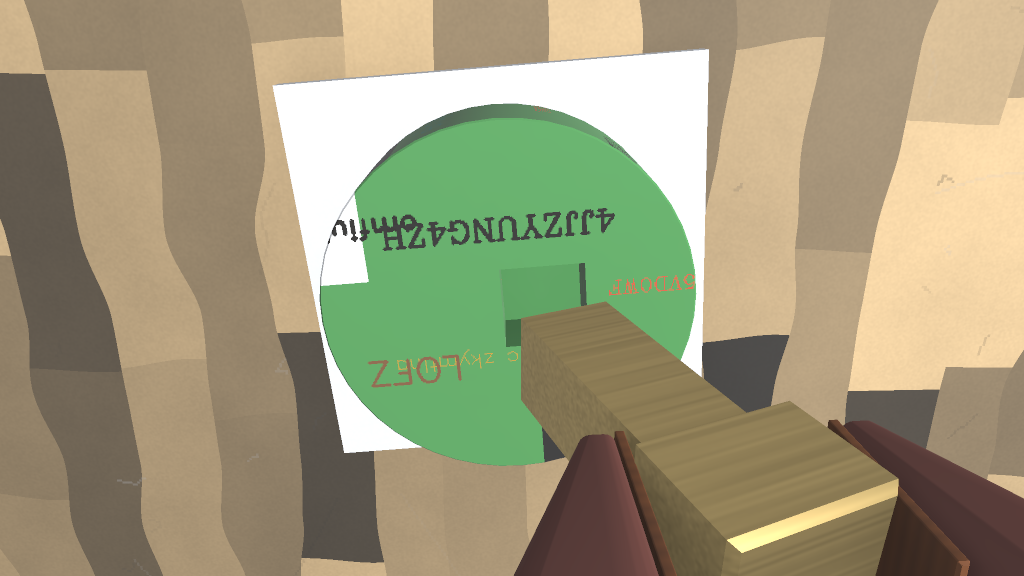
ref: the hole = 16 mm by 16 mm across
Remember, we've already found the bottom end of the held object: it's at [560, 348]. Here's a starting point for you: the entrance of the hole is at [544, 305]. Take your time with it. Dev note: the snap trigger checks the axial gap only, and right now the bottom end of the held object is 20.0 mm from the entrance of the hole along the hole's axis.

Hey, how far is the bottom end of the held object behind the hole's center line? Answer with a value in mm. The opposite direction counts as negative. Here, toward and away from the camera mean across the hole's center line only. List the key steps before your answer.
Tip at [560, 348], hole at [544, 305]
Gap along the axis ≈ 20.0 mm
Pushed straight in, it lands at [552, 301]
Its miss has a component of 3.4 px toward the viewer
Scale that way ≈ 4.86 px/mm
Offset = 3.4 / 4.86 = 0.7 mm
Answer: -0.7
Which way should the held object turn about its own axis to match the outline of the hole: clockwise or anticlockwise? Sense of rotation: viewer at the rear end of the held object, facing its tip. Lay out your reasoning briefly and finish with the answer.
Across its tip, its midline runs from [524, 356] to [595, 340]
Matched to the hole, that would run from [524, 358] to [595, 338]
So it's rolled about 4° clockwise
Answer: Anticlockwise
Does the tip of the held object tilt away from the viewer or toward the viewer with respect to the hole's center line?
Toward
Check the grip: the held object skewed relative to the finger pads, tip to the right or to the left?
Left
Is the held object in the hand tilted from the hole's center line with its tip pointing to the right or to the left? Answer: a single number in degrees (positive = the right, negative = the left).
-21
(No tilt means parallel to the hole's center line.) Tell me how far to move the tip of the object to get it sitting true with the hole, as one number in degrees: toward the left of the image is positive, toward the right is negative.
-21°
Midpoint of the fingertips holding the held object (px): [722, 476]
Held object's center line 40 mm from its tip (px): [715, 504]
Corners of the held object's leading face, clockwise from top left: [524, 319], [597, 305], [594, 374], [524, 390]
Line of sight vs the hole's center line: 23°
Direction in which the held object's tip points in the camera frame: [-0.39, -0.38, 0.84]
